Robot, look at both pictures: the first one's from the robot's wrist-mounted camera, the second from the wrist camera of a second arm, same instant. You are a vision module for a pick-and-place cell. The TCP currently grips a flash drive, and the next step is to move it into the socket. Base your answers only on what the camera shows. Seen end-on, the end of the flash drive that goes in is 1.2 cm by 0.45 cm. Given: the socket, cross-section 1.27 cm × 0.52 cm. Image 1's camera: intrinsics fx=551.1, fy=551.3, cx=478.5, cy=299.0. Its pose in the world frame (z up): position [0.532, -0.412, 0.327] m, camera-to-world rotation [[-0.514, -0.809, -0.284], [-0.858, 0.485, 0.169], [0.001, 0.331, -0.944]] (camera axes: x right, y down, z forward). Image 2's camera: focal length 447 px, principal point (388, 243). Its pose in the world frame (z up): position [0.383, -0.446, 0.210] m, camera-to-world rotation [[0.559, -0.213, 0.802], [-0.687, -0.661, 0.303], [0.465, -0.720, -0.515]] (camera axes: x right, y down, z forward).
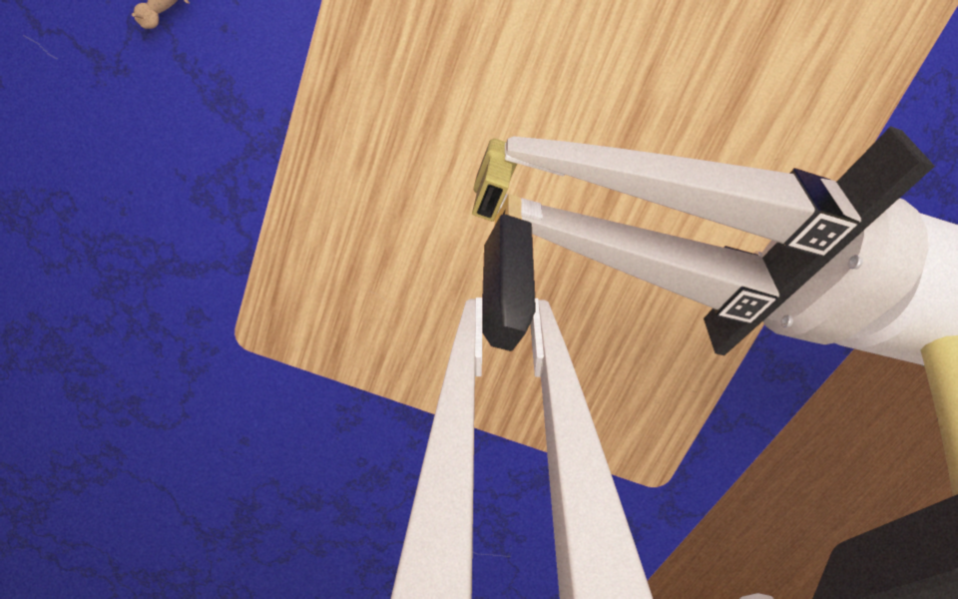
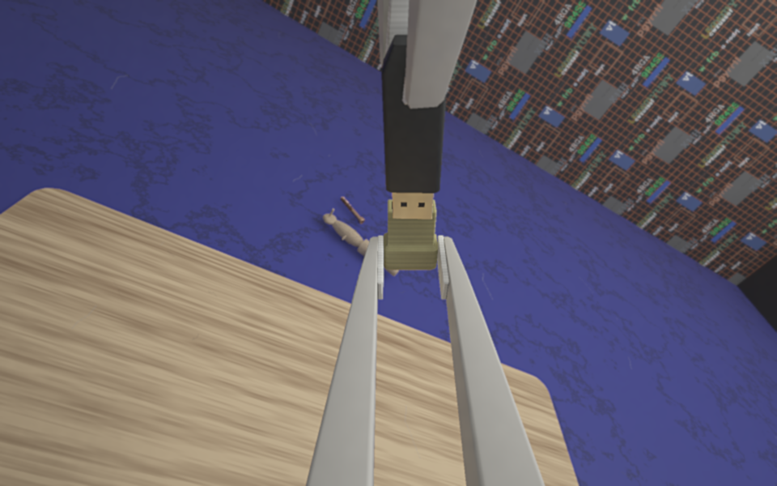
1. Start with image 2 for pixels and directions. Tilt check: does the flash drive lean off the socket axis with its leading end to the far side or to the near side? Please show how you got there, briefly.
Leading end at (412, 214)
30 mm back along its center line: (413, 127)
If it were straight, that would be at (416, 121)
The difference has a component of 5.2 px to the near side
At about 1.47 px/mm, that's 5.2 / 1.47 = 3.5 mm
Its rear end leans asin(3.5 / 30) = 7° that way, so its leading end points to the far side
Answer: far side
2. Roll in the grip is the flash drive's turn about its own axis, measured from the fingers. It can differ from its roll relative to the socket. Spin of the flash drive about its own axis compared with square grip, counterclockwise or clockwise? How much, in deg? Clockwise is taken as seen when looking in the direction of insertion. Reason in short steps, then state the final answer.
Across its leading end, its midline runs from (393, 214) to (432, 214)
Square in the fingers, that would run from (394, 218) to (430, 210)
So it's rolled about 21° clockwise
Answer: clockwise, 21 degrees
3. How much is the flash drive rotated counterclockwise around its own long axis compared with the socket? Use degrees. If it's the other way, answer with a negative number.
-4
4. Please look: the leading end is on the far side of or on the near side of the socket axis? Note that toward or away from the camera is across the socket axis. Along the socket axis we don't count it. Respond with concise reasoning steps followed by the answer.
Image 2: leading end at (412, 214), socket at (411, 205)
Image 1: leading end at (507, 208), socket at (489, 201)
Let g be the gap along the axis, d the offset away from image 2's camera, and s the offset to the right in image 2
s ≈ 0.4 mm
In image 2 it looks -2.9 mm out along the axis: 0.85 g + 0.53 d = -2.9
In image 1 it looks 6.1 mm across the axis (right is positive): -0.98 d + 0.22 s = 6.1
Solving: g = 0.4 mm, d = -6.1 mm
Answer: near side
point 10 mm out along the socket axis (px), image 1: (485, 220)
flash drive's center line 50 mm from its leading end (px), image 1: (507, 332)
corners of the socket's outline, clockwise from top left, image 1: (488, 183), (503, 188), (490, 218), (476, 213)
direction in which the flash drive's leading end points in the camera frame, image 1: [0.03, -0.76, 0.65]
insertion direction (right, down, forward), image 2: [0.00, 0.80, 0.60]
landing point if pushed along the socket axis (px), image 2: (412, 216)
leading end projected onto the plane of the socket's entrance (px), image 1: (507, 207)
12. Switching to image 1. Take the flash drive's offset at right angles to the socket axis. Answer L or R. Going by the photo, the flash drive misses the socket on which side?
R
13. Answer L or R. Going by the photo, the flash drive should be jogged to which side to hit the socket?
L
